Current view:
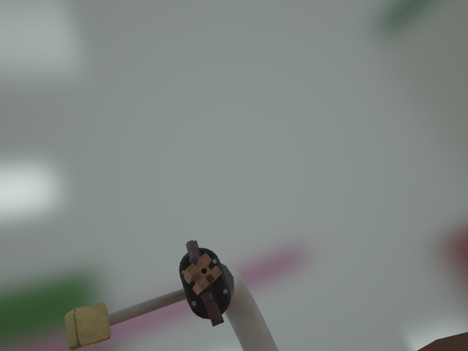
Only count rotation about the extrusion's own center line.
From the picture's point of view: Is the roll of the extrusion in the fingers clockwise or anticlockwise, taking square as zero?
anticlockwise
